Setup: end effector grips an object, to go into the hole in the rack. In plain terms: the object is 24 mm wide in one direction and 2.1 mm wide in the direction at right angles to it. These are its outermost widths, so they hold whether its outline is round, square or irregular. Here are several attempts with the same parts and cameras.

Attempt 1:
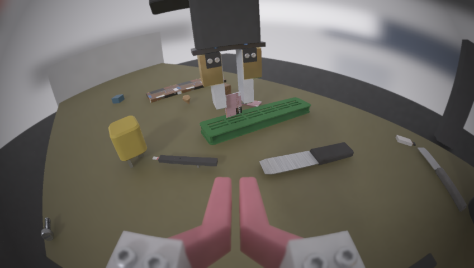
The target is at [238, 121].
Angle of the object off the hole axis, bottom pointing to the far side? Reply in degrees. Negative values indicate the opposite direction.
3
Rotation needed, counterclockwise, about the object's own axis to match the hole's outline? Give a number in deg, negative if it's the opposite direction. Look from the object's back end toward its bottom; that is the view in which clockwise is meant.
1
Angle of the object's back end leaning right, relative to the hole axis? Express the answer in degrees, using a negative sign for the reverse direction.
-3
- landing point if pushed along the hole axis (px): [234, 119]

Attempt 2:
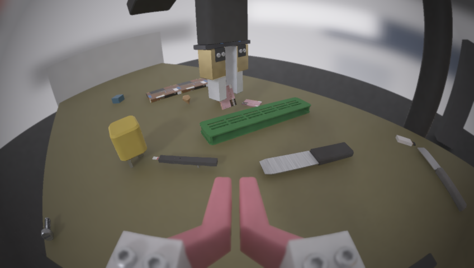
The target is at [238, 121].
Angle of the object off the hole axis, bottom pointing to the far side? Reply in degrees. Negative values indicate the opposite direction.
-14
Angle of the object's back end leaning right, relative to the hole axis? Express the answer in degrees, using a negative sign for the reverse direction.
-13
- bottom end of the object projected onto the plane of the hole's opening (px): [229, 112]

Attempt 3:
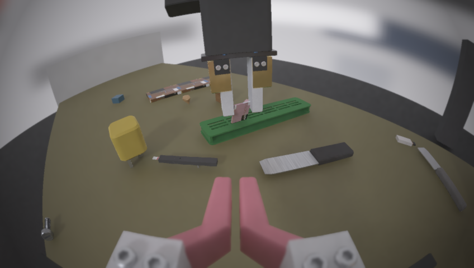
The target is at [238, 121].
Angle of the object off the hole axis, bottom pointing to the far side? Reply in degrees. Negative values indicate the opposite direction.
16
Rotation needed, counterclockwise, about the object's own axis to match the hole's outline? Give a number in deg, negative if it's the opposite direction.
0
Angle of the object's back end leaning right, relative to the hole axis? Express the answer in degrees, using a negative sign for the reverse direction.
9
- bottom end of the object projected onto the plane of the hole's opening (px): [238, 121]

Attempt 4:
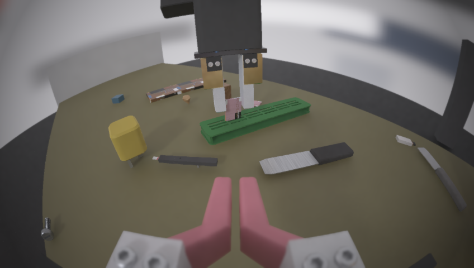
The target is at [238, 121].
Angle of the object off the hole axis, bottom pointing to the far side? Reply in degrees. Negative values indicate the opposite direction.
1
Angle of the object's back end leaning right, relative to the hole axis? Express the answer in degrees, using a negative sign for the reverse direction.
4
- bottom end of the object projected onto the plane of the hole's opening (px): [232, 120]

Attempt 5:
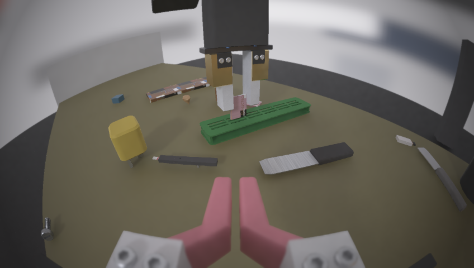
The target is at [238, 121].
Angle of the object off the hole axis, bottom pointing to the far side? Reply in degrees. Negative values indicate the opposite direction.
0
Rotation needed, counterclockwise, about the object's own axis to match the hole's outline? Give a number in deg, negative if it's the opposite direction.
0
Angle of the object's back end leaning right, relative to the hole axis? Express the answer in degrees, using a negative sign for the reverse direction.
0
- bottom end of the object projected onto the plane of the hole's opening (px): [238, 121]

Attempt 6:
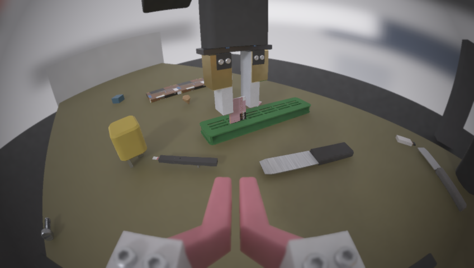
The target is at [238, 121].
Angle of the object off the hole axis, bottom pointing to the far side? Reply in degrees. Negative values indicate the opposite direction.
-2
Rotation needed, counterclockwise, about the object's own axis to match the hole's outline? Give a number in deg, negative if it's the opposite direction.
-1
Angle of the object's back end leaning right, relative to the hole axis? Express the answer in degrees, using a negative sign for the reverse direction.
-2
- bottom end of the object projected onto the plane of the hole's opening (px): [238, 125]

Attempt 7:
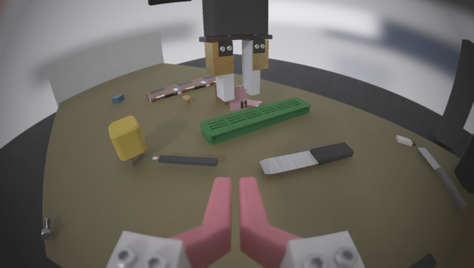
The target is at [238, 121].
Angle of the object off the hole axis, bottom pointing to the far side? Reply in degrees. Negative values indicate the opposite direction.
0
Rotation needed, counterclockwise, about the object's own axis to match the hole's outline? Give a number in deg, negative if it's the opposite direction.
0
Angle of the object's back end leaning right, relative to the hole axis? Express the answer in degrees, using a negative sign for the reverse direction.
0
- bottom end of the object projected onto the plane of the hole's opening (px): [238, 121]

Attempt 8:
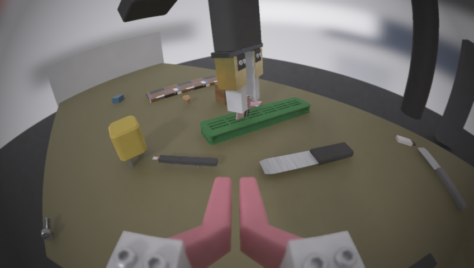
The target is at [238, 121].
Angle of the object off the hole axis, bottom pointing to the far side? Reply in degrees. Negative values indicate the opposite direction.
-2
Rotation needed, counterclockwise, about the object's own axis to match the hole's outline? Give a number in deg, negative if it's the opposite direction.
-17
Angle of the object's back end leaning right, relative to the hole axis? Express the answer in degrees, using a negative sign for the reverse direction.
9
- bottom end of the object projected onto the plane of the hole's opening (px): [242, 120]
